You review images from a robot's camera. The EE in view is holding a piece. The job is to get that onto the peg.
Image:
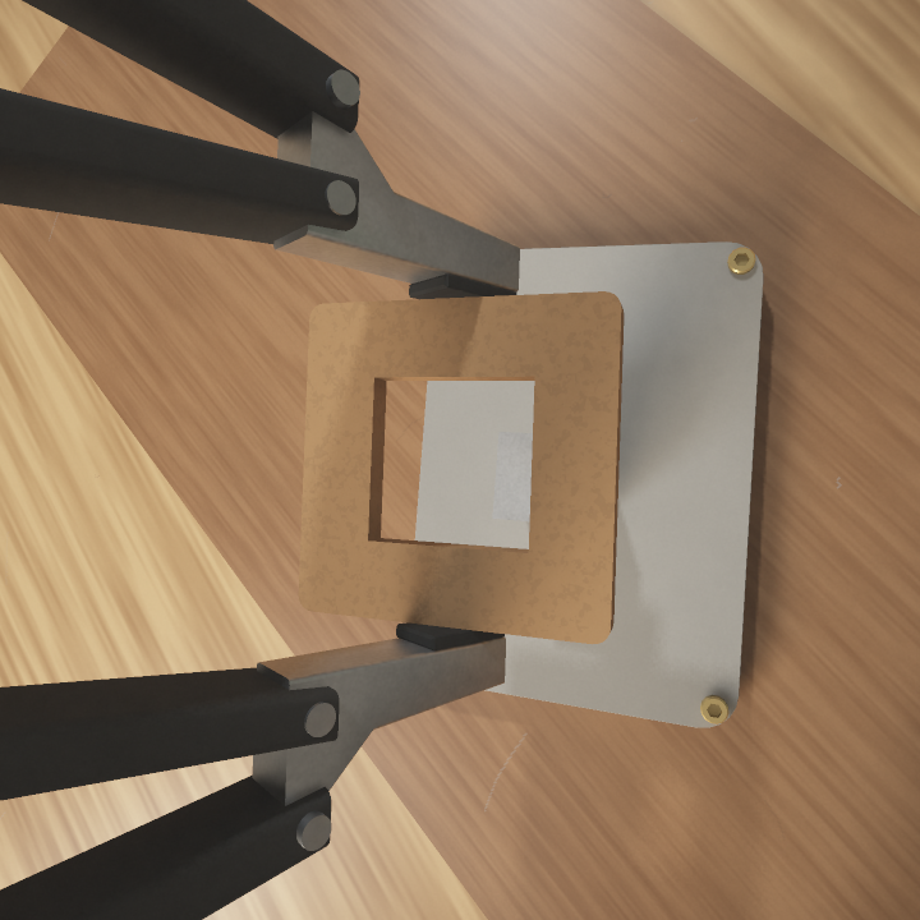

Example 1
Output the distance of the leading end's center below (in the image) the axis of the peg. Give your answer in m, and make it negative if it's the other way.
-0.002
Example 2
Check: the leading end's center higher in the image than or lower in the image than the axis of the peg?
higher
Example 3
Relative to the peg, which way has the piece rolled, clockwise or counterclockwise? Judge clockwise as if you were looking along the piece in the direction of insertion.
counterclockwise
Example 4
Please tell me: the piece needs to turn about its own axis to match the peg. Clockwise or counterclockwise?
clockwise
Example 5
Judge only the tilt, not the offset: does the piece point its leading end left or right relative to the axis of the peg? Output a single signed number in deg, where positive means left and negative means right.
-0.2
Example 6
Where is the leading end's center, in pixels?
(458, 462)
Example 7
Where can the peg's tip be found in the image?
(538, 477)
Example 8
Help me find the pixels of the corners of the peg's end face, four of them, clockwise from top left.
(498, 431), (586, 436), (579, 526), (492, 518)
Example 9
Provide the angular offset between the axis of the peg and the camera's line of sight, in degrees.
11.8 degrees
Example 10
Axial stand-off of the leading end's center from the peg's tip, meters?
Can't tell exactly from nearly end-on: about 0.030 to 0.046 m. A side view would help.
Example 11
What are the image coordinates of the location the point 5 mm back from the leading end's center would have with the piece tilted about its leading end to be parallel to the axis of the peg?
(448, 460)
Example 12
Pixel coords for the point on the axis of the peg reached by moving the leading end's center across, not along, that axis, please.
(493, 471)
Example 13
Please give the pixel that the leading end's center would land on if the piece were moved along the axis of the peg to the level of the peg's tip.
(510, 470)
